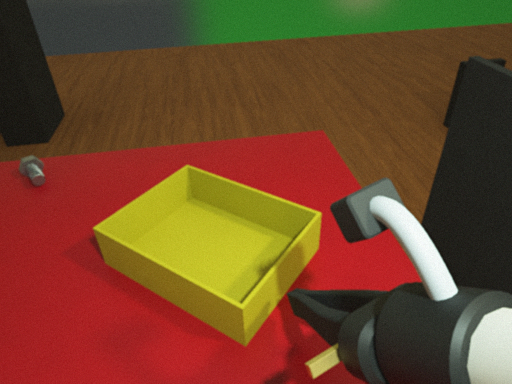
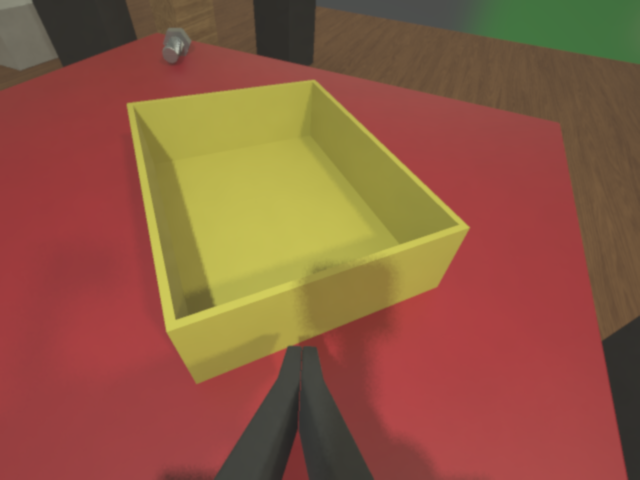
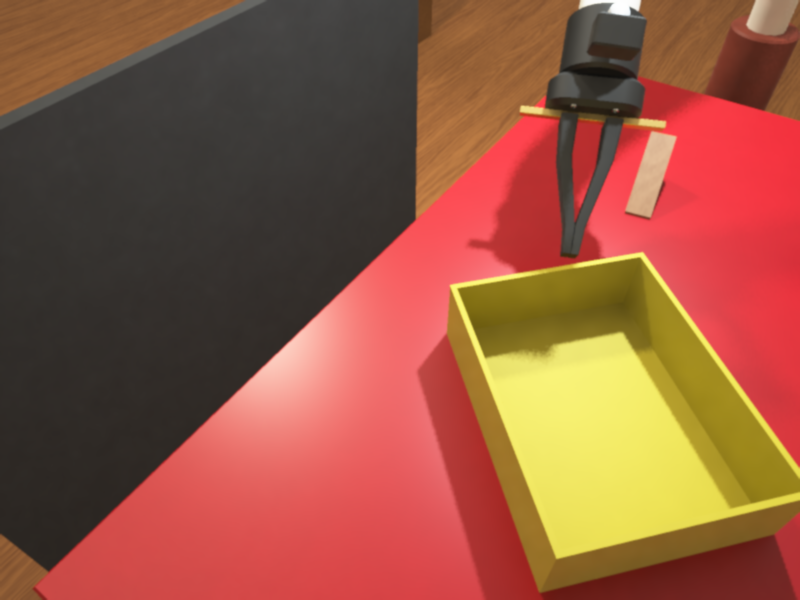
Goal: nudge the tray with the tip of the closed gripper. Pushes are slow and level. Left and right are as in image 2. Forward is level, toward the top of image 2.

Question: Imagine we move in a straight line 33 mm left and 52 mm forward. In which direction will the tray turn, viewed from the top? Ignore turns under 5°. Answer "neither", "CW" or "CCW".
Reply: CW
